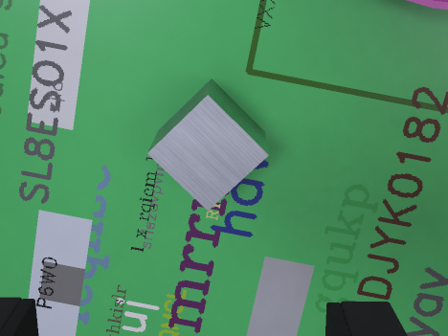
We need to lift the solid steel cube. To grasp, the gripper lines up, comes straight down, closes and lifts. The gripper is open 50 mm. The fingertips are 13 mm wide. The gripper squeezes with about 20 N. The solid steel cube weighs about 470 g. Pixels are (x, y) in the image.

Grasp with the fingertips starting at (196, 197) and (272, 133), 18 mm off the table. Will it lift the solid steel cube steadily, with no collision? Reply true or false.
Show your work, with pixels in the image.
Way in: clear.
The fingers overlap it by 21 mm from their tips.
Width at the pads: 38 mm
Once gripped, the pads press on it head-on.
Weight: about 470 g
Center of mass: (209, 142), 17 mm horizontally from the middle of where it's gripped
The pads can hold that.
Answer: true
